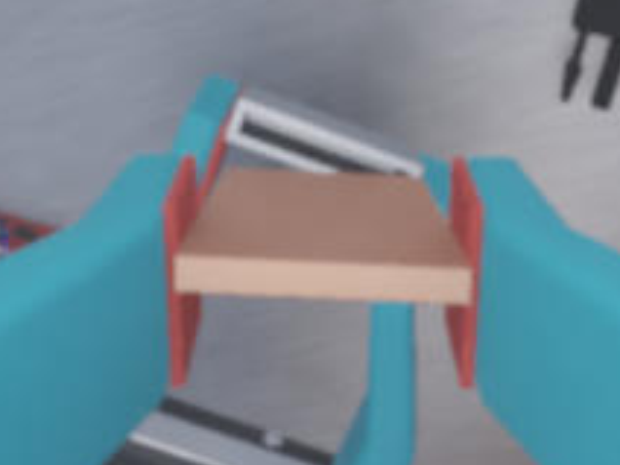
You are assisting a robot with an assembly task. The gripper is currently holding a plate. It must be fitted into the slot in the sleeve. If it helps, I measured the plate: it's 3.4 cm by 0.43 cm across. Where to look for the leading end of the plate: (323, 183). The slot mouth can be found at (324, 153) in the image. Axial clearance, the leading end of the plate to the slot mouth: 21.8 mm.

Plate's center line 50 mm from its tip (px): (323, 244)
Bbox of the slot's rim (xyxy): [236, 110, 411, 195]
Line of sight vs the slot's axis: 7°
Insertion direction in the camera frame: [-0.01, -0.20, 0.98]
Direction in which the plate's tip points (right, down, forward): [-0.01, -0.20, 0.98]
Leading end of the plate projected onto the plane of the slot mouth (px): (323, 166)
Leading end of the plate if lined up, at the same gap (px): (324, 169)
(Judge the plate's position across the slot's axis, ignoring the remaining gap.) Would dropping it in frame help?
No
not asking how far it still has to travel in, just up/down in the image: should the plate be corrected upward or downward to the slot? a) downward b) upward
b
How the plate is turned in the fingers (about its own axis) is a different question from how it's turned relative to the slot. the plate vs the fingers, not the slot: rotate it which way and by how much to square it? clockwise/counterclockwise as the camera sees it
counterclockwise, 2°
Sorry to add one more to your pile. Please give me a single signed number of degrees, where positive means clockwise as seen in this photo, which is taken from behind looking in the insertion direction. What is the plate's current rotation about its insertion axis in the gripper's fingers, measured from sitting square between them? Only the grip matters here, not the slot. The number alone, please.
2
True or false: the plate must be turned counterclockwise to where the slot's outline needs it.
False
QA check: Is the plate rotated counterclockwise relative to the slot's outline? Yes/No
Yes
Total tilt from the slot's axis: 0°
